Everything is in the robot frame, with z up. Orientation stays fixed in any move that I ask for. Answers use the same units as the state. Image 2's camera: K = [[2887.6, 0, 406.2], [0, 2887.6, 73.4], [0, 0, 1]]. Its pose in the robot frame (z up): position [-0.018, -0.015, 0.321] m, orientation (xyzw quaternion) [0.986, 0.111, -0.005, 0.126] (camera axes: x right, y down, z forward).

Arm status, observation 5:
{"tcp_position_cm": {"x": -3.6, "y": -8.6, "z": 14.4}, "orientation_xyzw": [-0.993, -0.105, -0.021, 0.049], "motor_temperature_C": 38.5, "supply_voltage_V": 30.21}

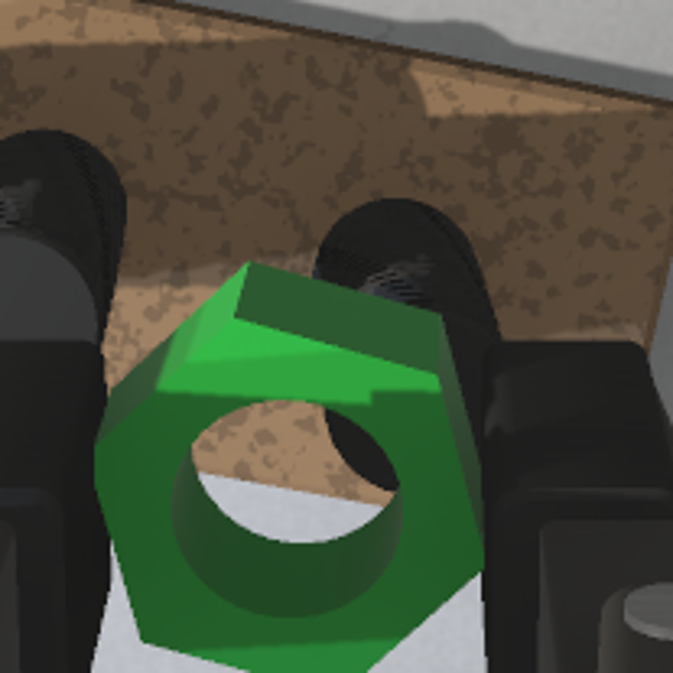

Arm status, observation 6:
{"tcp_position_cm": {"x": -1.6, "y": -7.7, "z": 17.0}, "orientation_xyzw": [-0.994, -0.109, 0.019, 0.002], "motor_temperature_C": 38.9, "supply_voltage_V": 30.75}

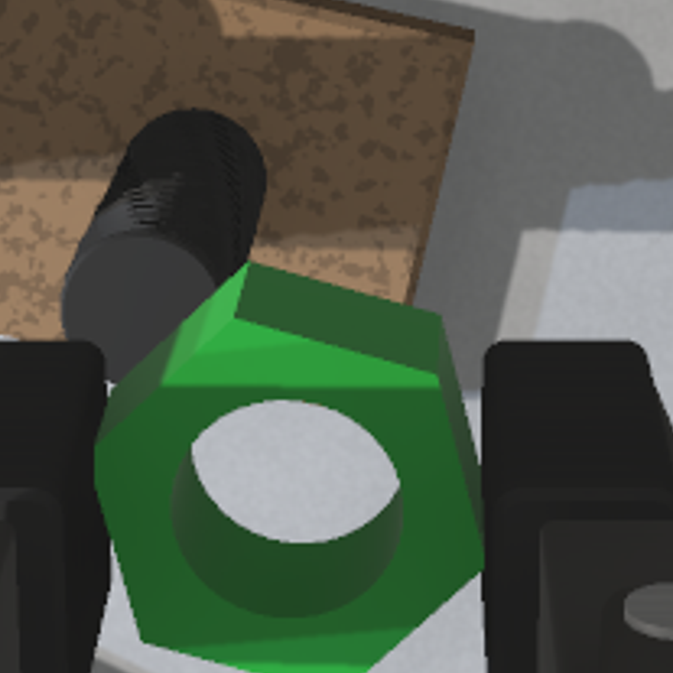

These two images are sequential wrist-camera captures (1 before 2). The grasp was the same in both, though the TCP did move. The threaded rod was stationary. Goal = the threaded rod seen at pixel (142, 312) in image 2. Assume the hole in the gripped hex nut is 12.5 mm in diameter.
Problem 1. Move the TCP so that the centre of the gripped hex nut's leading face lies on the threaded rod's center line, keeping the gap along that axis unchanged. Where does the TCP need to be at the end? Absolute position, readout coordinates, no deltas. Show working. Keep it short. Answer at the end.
Now at {"x": -1.6, "y": -7.7, "z": 17.0}
Move by {"x": -1.2, "y": -0.7, "z": 0.0}
x: -1.6 - 1.2 = -2.8
y: -7.7 - 0.7 = -8.4
z: 17.0 + 0.0 = 17.0
Final answer: {"x": -2.8, "y": -8.4, "z": 17.0}
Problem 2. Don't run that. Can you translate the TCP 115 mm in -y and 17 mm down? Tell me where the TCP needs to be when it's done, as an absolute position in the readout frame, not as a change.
{"x": -1.6, "y": -19.2, "z": 15.3}
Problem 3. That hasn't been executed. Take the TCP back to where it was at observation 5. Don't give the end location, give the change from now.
{"x": -2.0, "y": -0.9, "z": -2.6}
